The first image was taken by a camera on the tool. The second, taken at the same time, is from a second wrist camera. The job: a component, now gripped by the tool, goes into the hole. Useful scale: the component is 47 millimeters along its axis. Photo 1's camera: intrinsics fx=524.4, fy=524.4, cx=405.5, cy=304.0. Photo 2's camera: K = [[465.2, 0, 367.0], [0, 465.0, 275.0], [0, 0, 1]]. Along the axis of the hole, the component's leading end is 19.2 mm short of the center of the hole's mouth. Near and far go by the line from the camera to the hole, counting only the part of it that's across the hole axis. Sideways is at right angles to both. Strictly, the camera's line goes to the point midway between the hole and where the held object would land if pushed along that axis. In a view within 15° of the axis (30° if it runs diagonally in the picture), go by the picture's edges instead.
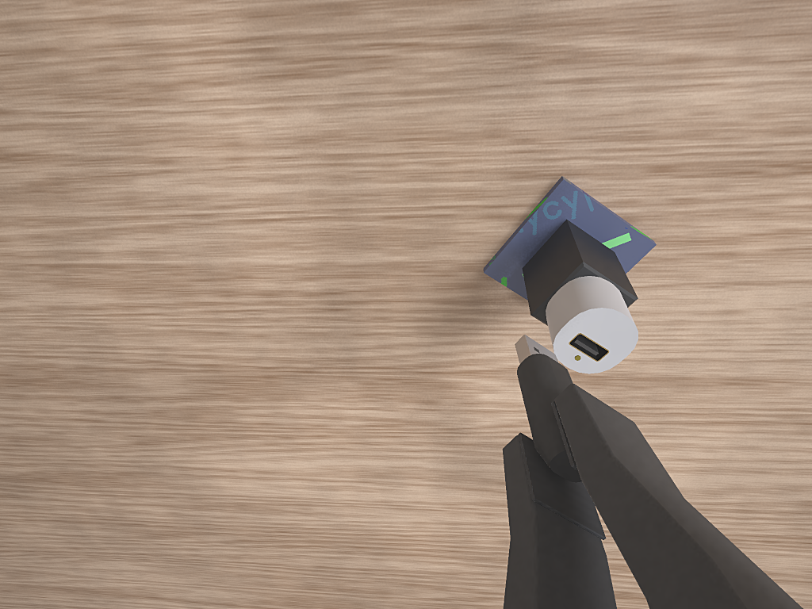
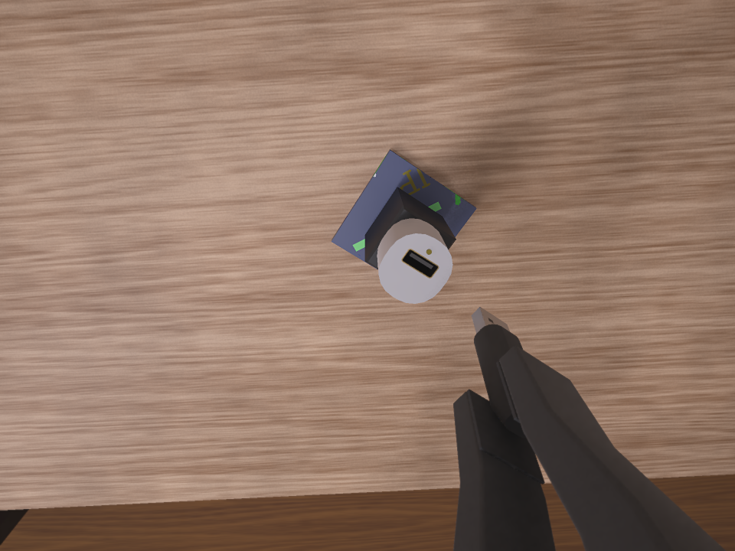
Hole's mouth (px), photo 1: (588, 347)
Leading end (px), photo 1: (535, 349)
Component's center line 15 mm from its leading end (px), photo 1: (544, 379)
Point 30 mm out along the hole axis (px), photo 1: (609, 411)
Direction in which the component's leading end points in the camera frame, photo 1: [0.05, -0.46, 0.88]
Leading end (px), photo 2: (489, 319)
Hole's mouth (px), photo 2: (420, 263)
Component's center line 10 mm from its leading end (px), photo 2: (495, 337)
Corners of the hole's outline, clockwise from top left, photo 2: (409, 248), (438, 266), (430, 278), (401, 260)
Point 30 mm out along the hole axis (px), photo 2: (431, 298)
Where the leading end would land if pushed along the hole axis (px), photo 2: (476, 295)
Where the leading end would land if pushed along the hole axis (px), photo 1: (528, 312)
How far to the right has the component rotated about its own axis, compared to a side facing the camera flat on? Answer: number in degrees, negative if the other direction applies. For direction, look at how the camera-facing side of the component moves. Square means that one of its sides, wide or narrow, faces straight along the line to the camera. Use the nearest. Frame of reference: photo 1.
-35
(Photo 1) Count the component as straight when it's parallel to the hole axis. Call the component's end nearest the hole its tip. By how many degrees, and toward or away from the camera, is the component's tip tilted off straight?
4 degrees, away from the camera.
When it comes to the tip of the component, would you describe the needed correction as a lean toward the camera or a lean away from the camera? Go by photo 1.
Toward
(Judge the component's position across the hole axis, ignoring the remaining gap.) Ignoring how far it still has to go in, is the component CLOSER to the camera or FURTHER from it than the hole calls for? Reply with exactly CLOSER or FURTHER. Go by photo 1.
CLOSER
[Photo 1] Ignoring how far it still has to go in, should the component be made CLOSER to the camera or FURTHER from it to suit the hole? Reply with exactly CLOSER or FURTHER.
FURTHER
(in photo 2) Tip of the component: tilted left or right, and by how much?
Right by 5°
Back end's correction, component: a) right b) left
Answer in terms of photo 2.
a
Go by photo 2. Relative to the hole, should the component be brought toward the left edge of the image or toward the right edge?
It should be brought toward the left edge.
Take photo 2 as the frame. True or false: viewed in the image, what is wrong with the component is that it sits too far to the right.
True
